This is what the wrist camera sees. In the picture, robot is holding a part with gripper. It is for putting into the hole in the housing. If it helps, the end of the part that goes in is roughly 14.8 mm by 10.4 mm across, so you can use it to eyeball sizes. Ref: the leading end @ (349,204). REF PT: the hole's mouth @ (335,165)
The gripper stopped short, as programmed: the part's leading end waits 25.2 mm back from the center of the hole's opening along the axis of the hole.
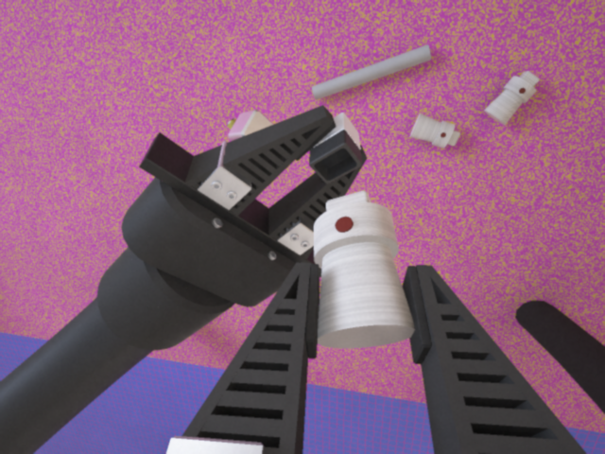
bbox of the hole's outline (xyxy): [312, 146, 358, 181]
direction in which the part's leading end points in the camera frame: [0.01, -0.79, 0.62]
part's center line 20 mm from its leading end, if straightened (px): (352,249)
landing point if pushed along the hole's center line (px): (346,160)
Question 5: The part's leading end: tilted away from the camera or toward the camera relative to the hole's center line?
toward
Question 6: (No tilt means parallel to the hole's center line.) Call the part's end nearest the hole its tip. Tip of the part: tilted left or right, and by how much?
Left by 2°
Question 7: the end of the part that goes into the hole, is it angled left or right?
left
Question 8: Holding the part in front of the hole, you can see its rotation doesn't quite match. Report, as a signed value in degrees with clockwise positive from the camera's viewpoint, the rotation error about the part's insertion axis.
+15 degrees
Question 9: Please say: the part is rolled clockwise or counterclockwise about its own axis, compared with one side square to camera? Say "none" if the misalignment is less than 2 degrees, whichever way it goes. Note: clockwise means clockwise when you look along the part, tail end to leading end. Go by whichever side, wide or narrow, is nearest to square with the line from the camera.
counterclockwise
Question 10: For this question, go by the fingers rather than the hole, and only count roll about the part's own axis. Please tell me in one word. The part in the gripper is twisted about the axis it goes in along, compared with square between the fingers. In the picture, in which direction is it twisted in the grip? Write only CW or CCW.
CCW
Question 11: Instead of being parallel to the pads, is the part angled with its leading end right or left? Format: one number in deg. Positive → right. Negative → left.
-4
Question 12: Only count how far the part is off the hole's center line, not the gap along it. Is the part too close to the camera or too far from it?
Too close
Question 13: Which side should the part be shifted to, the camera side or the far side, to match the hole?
The far side, 2.0 mm.
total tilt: 4 degrees
